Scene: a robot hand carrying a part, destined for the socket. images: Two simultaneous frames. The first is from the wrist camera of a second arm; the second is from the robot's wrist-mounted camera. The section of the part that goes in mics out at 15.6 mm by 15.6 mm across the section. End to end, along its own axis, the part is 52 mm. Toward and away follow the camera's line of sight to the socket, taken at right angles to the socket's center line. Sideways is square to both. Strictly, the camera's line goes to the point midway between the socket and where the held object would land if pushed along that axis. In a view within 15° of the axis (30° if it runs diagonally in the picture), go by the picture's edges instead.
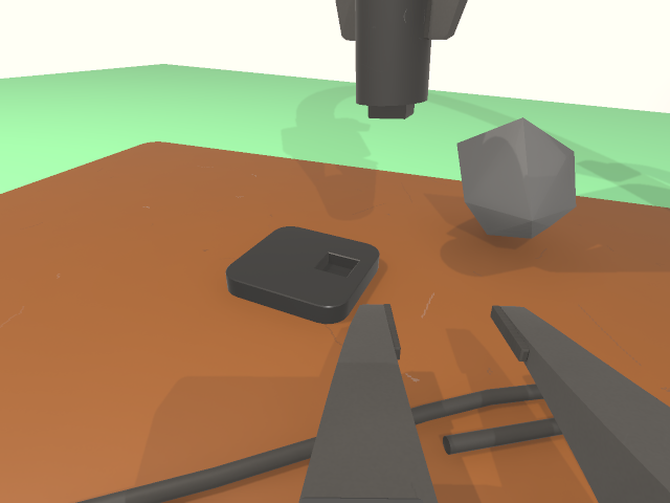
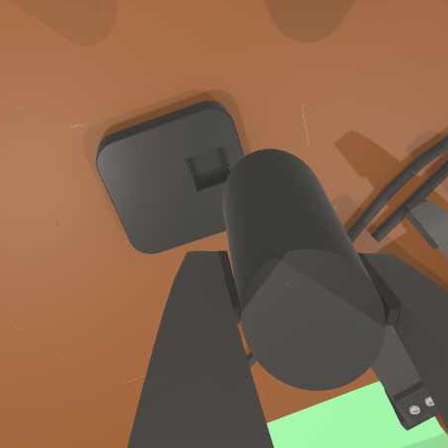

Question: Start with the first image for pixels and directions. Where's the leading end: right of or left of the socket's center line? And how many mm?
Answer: 18.8 mm right
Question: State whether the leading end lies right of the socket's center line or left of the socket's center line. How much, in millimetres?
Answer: 18.8 mm right
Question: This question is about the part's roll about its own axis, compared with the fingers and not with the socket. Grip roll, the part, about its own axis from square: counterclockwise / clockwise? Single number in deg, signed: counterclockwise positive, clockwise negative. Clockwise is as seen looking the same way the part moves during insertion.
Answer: 22
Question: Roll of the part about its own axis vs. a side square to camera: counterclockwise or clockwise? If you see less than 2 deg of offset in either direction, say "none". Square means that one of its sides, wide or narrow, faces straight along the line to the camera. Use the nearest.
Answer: Clockwise
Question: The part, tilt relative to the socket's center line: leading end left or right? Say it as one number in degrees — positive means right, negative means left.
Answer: 5
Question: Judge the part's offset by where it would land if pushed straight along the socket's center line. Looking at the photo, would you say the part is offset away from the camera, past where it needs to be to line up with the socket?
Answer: Yes
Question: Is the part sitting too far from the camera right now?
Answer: Yes
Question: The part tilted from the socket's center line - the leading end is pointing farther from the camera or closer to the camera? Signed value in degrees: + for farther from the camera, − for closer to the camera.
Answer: -3
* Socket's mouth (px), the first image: [337, 264]
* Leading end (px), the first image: [391, 116]
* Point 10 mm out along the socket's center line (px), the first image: [338, 245]
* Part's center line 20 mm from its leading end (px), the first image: [393, 63]
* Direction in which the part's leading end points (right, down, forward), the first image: [0.03, 0.90, 0.44]
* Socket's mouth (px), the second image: [210, 169]
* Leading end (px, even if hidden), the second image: [271, 199]
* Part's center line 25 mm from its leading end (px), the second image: [287, 249]
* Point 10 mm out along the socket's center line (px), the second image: [214, 180]
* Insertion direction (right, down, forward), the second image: [-0.06, -0.47, 0.88]
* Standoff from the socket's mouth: 65.9 mm
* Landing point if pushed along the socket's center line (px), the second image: [228, 118]
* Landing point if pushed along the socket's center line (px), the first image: [376, 252]
